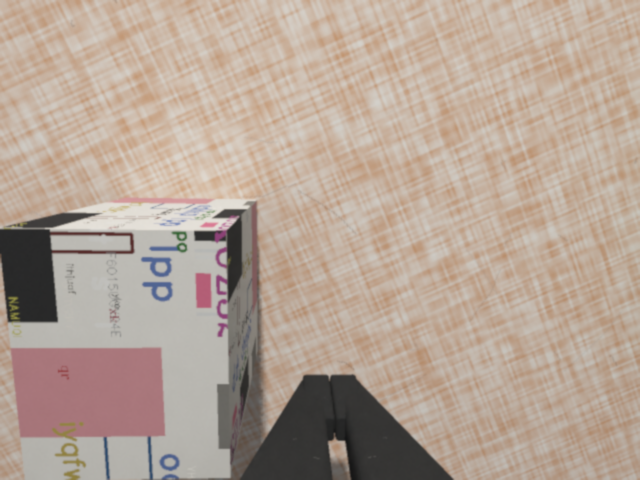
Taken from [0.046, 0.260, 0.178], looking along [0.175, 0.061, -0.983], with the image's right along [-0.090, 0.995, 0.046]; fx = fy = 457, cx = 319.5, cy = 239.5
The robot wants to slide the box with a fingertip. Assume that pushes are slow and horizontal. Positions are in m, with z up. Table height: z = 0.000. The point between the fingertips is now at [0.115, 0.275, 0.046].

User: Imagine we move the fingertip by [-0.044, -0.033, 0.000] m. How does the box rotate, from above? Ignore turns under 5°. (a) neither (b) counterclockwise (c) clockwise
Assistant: b

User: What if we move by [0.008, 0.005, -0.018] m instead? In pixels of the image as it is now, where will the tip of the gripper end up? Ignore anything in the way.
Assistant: [337, 381]

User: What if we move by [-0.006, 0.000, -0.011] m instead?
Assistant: [328, 350]

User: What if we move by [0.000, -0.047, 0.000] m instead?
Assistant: [176, 375]

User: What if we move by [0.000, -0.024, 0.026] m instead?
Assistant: [241, 429]
